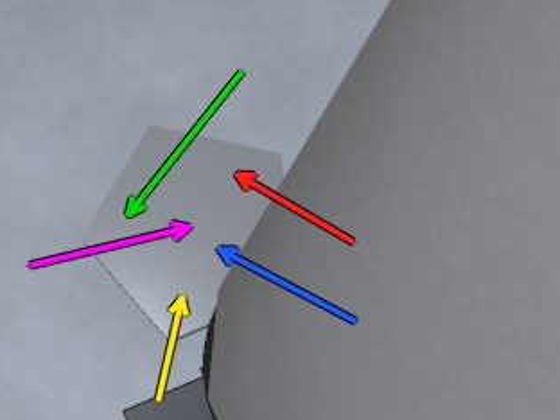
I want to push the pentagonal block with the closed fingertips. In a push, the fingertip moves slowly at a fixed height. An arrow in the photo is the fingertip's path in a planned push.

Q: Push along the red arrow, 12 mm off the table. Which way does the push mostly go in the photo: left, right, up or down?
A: left

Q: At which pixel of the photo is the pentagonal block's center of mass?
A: (194, 232)

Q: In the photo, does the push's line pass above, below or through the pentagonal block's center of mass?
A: Above it

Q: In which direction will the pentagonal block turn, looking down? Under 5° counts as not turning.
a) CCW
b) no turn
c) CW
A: a
